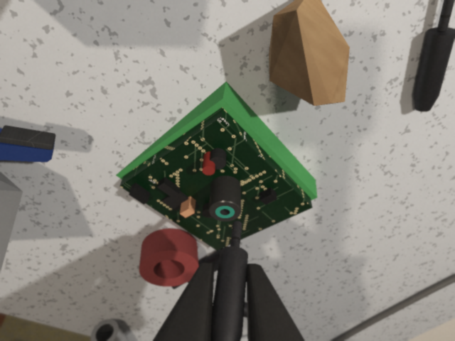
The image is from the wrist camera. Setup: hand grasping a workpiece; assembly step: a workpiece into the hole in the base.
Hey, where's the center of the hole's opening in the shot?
[224, 212]
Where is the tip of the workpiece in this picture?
[237, 222]
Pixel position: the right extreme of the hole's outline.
[230, 212]
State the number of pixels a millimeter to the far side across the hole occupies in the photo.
1.5
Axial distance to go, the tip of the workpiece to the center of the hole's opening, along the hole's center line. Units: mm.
11.3 mm
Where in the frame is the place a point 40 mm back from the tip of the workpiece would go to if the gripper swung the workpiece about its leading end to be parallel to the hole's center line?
[238, 331]
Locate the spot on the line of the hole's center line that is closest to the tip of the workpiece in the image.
[224, 234]
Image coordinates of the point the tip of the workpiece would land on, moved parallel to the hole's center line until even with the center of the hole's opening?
[237, 200]
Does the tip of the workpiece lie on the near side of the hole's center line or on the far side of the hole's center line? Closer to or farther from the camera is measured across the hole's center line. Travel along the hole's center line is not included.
Near side
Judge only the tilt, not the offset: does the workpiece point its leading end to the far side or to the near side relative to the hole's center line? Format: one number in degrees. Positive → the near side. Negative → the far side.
-1
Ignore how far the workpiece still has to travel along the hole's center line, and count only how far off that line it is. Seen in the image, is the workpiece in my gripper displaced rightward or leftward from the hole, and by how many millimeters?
Rightward, 5.1 mm
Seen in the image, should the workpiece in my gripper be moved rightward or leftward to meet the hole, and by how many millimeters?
Leftward, 5.1 mm
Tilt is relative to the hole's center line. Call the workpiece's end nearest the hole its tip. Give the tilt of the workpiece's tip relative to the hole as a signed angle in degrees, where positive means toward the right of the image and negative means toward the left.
+5°
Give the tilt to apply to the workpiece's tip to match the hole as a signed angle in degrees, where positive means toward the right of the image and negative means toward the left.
-5°
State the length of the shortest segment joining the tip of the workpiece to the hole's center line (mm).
9.2 mm
